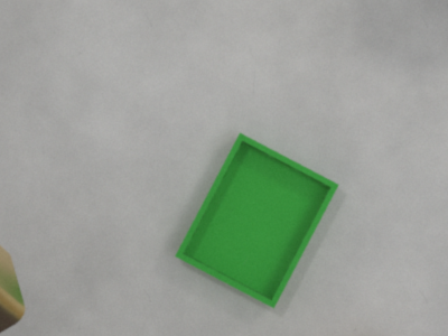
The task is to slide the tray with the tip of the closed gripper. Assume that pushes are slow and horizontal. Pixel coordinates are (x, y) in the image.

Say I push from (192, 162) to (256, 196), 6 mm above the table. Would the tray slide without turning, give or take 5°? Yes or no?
No

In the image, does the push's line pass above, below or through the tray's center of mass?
Above it

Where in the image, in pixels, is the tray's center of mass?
(256, 220)

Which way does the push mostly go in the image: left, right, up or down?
right
